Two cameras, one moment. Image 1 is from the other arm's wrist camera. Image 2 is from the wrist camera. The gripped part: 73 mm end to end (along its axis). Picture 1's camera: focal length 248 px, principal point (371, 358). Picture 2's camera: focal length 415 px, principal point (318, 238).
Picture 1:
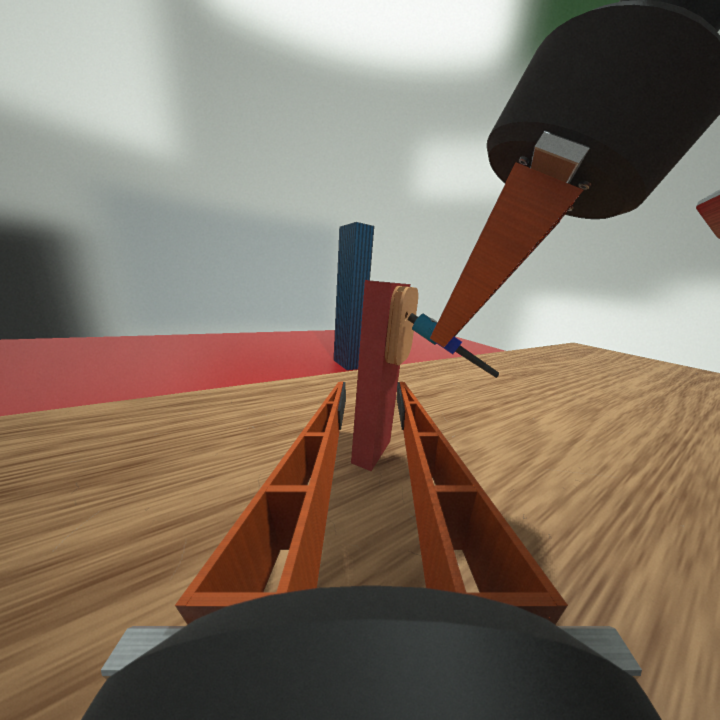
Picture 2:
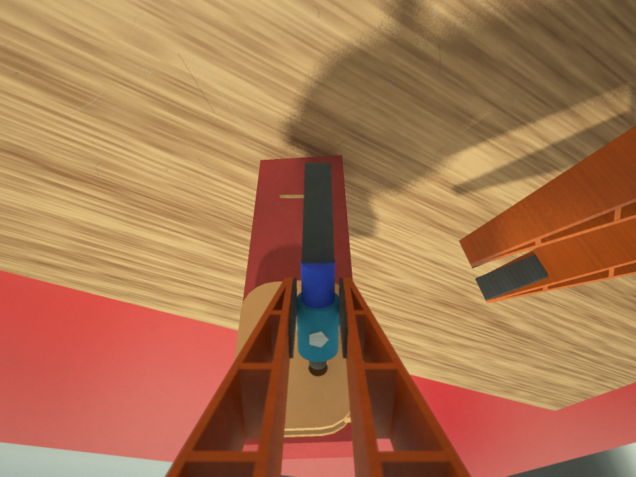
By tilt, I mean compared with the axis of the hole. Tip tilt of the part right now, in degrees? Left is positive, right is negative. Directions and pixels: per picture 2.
+7°
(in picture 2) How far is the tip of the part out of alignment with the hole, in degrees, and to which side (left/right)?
7 degrees, left
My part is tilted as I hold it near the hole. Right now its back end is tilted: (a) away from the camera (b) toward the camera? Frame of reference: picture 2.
a
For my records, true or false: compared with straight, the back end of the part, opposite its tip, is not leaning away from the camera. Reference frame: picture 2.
False
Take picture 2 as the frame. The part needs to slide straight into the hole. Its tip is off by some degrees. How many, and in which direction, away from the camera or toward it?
24 degrees, toward the camera.
